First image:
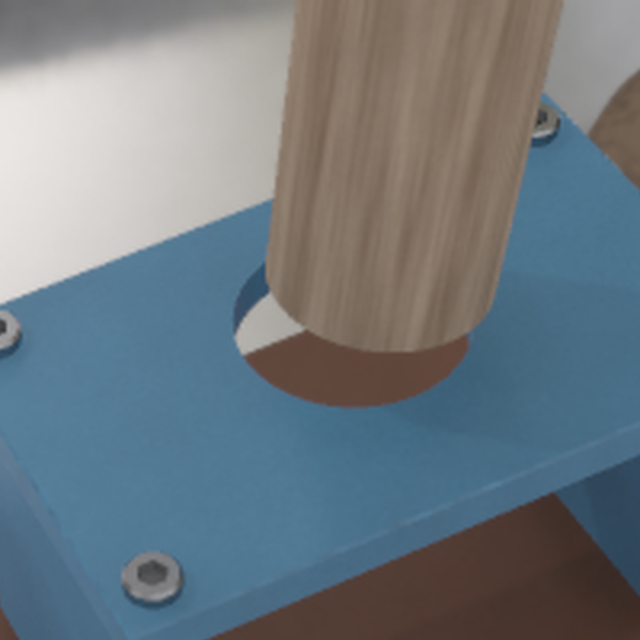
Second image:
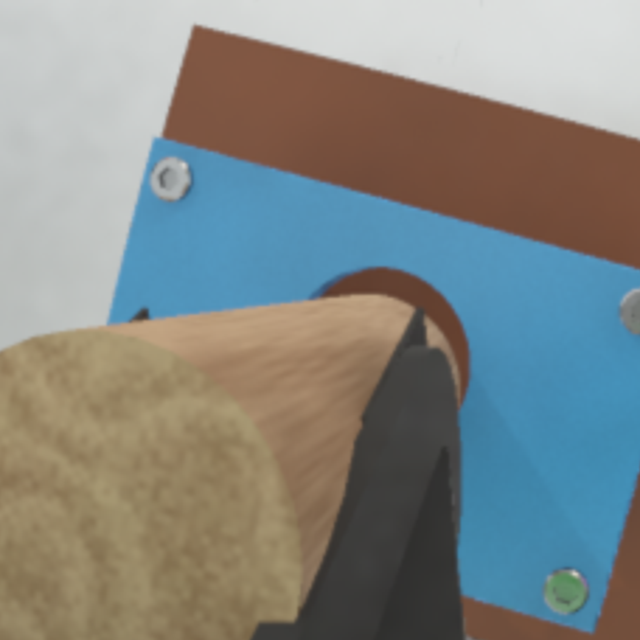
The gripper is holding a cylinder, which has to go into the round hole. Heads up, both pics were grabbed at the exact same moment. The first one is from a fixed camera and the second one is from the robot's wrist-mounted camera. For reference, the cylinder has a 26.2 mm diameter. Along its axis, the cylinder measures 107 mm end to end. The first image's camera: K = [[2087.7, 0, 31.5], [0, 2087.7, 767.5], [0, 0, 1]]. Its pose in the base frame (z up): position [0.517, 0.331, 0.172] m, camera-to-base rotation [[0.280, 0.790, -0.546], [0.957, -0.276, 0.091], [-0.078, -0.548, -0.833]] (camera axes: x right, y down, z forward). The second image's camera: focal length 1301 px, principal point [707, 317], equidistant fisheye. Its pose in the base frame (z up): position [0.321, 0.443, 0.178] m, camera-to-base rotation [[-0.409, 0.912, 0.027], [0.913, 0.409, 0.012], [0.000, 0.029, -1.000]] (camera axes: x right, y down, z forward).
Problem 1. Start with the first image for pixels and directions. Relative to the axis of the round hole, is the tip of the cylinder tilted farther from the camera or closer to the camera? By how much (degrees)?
closer, 4.1 deg
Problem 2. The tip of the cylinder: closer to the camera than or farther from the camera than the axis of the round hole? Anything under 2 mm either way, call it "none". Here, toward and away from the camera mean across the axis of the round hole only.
none
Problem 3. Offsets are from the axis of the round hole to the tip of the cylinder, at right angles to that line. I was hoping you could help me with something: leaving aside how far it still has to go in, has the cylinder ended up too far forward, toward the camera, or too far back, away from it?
forward
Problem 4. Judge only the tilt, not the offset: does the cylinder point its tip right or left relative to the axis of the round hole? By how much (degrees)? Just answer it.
left, 4.2 deg
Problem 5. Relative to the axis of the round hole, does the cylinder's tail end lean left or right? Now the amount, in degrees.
right, 4.2 deg
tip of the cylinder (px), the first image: [380, 274]
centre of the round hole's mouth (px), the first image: [352, 318]
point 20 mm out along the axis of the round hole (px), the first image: [361, 186]
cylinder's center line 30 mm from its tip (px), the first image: [420, 43]
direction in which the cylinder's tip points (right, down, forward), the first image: [0.00, 0.60, 0.80]
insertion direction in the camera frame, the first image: [0.08, 0.55, 0.83]
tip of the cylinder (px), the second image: [367, 388]
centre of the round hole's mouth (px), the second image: [376, 363]
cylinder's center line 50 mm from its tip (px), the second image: [291, 432]
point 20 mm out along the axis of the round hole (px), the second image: [338, 372]
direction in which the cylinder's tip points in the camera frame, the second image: [-0.10, -0.04, 0.99]
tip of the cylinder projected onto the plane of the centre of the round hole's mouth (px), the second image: [382, 383]
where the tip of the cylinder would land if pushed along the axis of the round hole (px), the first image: [376, 328]
